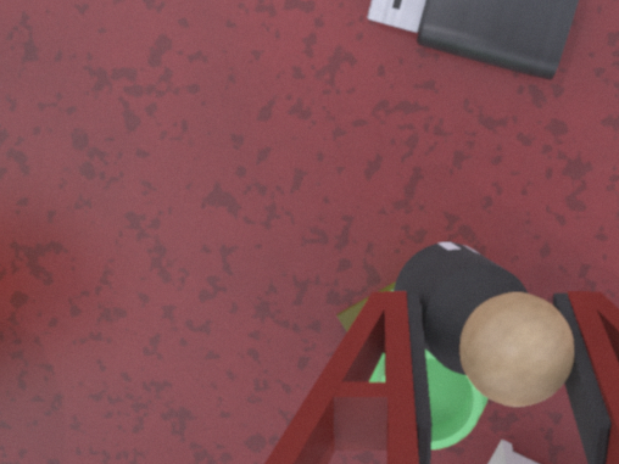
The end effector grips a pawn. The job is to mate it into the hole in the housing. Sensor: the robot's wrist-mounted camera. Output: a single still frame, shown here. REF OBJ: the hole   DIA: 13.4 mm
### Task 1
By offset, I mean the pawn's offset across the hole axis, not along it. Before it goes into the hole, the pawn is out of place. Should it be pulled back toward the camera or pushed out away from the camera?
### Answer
Pushed out

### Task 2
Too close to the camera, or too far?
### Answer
Too close.

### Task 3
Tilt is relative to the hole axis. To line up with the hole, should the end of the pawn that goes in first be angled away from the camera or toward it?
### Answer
away

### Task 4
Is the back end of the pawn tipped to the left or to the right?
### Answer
right

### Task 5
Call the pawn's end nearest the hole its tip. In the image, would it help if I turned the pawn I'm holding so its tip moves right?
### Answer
Yes
